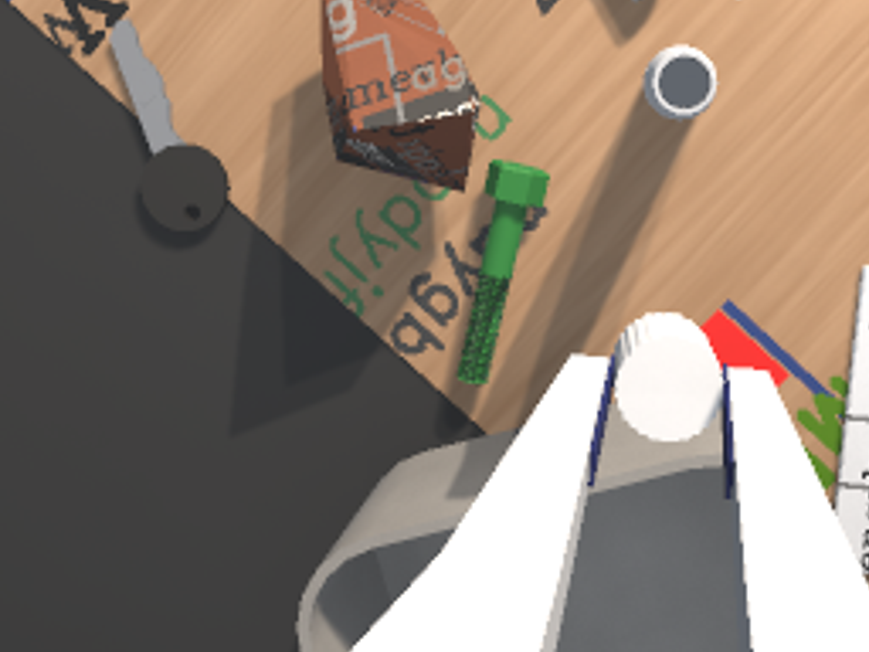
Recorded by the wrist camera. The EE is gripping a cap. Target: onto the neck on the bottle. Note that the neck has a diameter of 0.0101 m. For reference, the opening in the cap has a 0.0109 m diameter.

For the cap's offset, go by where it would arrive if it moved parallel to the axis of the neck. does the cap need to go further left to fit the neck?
no

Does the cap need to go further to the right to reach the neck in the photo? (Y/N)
Y

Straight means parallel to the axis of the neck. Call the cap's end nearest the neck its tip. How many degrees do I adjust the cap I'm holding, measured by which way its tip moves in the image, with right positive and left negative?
3.7°

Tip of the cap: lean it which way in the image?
Right

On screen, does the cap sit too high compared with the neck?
No

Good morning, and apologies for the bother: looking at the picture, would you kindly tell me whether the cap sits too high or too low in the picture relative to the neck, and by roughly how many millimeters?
Too low, by 40.8 mm

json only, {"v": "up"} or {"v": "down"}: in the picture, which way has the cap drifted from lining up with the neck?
{"v": "down"}
